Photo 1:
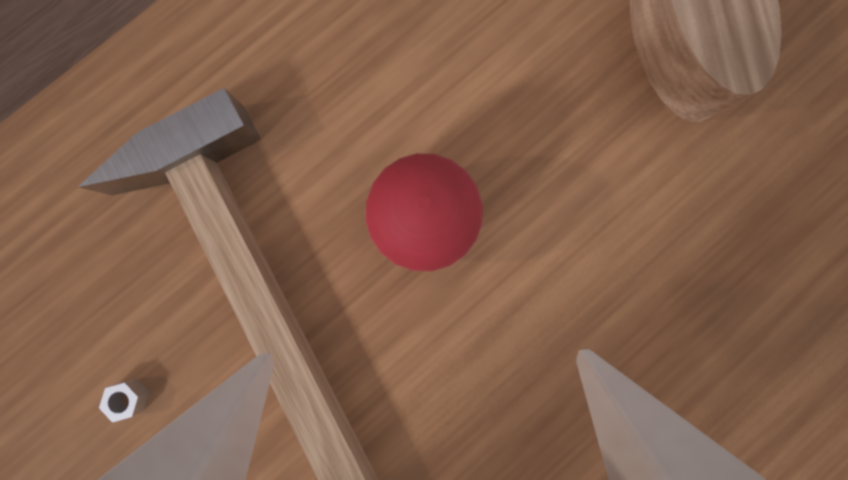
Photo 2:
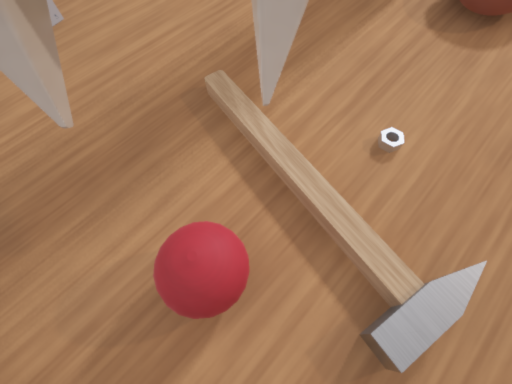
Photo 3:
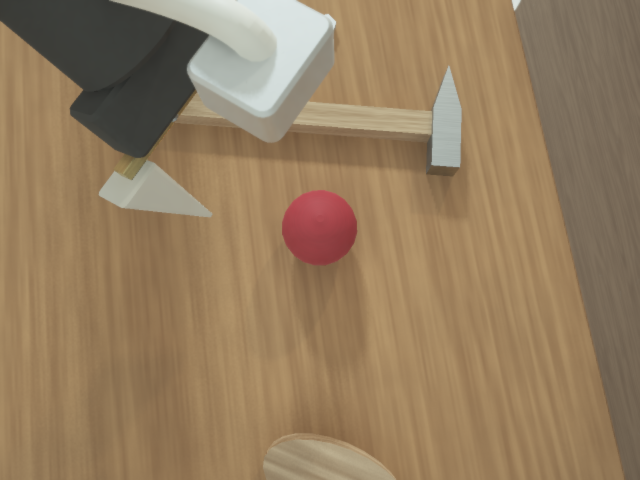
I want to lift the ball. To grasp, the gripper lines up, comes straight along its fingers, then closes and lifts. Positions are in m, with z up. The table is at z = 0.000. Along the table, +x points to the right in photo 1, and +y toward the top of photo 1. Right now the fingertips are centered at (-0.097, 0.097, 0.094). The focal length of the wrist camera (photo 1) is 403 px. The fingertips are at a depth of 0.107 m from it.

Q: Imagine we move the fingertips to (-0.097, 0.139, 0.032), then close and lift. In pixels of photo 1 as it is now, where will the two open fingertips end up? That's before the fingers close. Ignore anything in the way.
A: (330, 227) and (519, 225)

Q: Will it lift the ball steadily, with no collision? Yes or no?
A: Yes

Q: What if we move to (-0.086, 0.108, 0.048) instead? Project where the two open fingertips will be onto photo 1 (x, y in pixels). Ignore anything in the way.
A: (345, 303) and (557, 300)

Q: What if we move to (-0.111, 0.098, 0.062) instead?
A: (266, 334) and (500, 332)

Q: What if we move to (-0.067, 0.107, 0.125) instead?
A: (368, 339) and (790, 334)

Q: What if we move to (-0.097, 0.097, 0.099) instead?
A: (264, 362) and (585, 358)
